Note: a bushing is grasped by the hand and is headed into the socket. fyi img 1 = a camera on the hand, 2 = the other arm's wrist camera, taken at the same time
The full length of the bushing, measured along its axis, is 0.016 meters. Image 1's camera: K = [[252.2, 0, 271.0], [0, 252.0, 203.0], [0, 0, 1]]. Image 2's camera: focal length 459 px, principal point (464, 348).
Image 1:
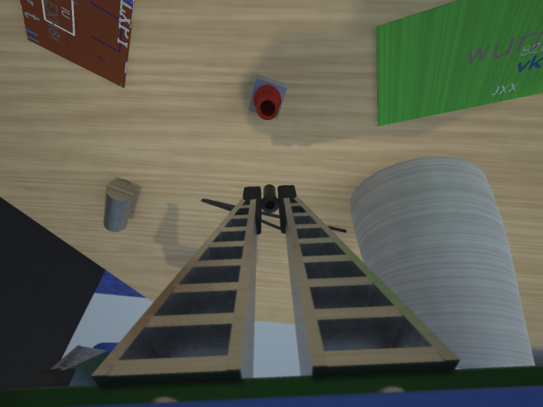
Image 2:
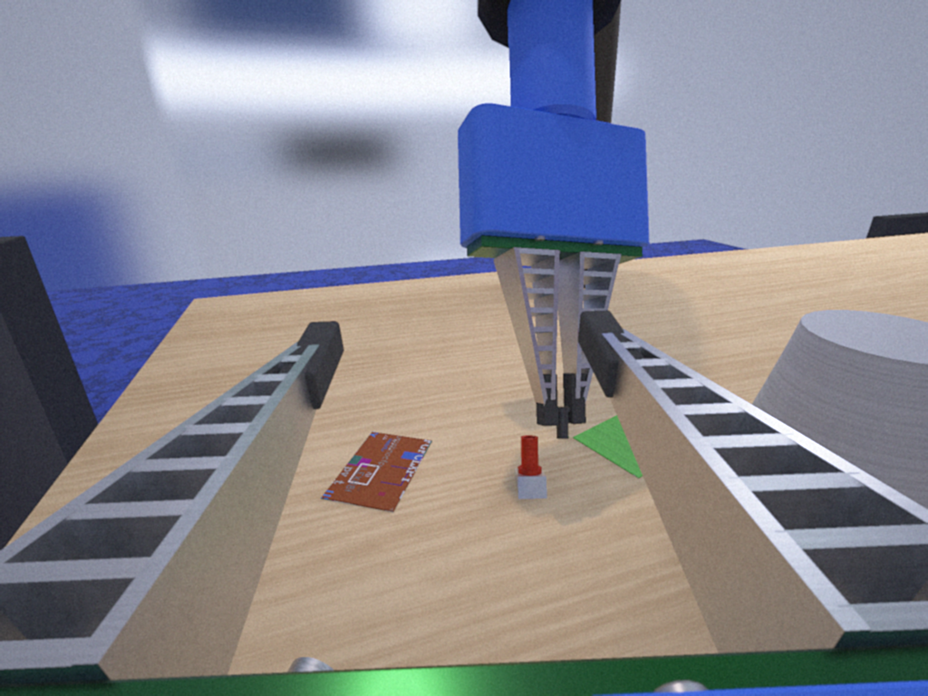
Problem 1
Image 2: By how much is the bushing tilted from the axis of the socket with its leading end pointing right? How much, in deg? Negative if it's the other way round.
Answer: +1
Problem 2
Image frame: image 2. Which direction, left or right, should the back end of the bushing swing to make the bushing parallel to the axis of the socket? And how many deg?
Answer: right, 1°
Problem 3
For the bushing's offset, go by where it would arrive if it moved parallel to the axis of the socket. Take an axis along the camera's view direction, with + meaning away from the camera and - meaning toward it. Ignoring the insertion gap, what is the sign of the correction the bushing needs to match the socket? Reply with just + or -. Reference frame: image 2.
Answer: +
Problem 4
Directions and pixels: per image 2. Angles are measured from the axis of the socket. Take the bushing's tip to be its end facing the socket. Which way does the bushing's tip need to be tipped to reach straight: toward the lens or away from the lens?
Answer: Away from the lens, by 3°.
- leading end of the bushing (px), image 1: (269, 189)
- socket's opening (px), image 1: (267, 108)
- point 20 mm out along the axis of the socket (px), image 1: (267, 119)
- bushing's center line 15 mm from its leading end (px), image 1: (269, 203)
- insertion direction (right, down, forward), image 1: [-0.02, -0.54, 0.84]
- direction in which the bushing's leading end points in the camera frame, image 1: [-0.02, -0.49, 0.87]
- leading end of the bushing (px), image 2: (562, 438)
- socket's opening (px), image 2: (529, 436)
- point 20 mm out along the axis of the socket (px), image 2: (529, 404)
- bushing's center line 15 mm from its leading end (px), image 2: (561, 409)
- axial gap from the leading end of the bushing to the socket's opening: 7.6 mm
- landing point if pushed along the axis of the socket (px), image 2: (562, 452)
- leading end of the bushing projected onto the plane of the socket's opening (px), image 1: (269, 183)
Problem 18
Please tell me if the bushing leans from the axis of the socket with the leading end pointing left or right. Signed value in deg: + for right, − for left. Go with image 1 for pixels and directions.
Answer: -1
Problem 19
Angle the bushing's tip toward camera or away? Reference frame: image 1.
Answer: toward
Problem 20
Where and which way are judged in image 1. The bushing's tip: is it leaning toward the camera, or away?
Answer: away
